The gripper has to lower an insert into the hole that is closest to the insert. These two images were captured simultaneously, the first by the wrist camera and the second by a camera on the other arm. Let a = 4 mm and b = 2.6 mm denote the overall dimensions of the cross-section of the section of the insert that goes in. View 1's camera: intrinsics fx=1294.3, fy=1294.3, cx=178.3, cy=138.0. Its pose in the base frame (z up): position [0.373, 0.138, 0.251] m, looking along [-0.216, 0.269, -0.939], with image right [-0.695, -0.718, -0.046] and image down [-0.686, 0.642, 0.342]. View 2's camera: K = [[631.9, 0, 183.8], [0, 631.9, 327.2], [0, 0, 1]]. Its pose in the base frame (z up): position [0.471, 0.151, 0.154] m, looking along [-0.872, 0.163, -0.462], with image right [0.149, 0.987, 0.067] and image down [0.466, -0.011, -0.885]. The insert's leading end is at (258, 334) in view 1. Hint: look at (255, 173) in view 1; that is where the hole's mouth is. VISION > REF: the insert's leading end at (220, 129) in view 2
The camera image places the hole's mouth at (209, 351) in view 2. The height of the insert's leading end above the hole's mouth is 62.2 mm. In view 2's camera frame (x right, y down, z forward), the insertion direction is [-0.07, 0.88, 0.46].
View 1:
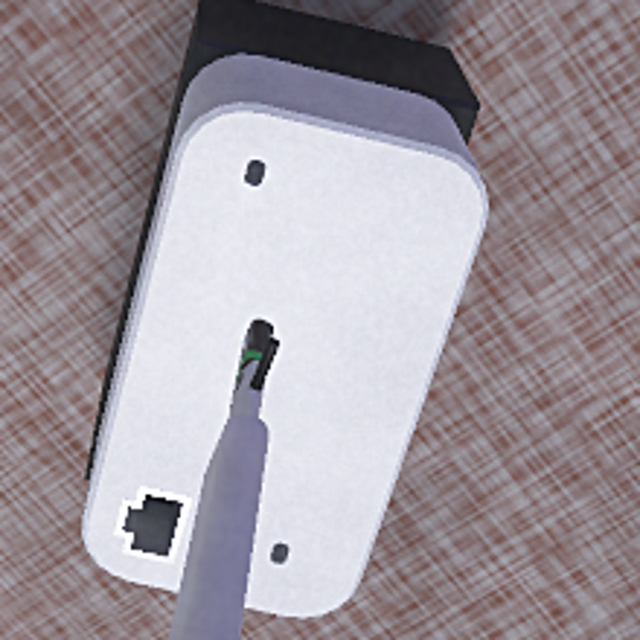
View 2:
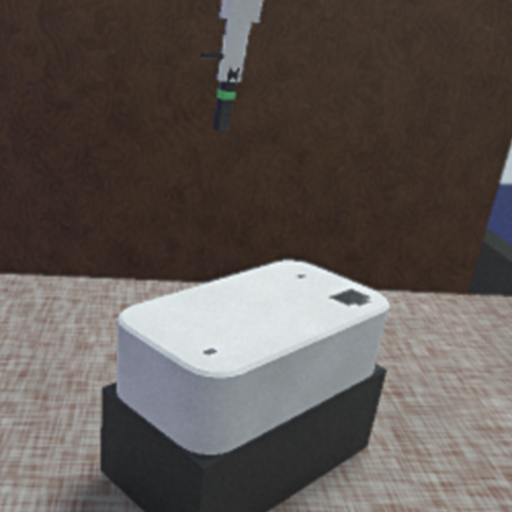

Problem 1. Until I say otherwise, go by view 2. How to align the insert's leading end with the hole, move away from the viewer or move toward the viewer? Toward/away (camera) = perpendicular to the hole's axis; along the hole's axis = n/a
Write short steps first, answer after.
View 2: tip at (220, 129), hole at (209, 351)
View 1: tip at (258, 334), hole at (255, 173)
Let g be the gap along the axis, d the offset away from view 2's camera, and s the offset to the right in view 2
s ≈ -2.7 mm
In view 2 it looks 51.6 mm out along the axis: 0.87 g + 0.49 d = 51.6
In view 1 it looks 17.4 mm out along the axis: 0.37 g + 0.82 d + 0.45 s = 17.4
Solving: g = 62.4 mm, d = -5.4 mm
=> Away

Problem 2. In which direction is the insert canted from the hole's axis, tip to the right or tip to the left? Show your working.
Tip at (220, 129)
20 mm back along its center line: (236, 36)
If it were straight, that would be at (228, 35)
The difference has a component of 7.9 px to the right
At about 4.6 px/mm, that's 7.9 / 4.6 = 1.7 mm
Its rear end leans asin(1.7 / 20) = 5° that way, so its tip points to the left
=> Left
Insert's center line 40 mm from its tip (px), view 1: (214, 577)
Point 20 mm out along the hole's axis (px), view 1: (256, 225)
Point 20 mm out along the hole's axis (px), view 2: (216, 287)
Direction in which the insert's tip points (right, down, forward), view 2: [-0.15, 0.85, 0.51]
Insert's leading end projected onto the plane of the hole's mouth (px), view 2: (199, 359)
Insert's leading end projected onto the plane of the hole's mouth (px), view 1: (253, 137)

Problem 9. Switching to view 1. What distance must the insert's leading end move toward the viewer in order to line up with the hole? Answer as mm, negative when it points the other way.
-5.8

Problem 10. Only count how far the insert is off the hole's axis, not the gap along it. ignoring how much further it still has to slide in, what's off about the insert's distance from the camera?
it's too close
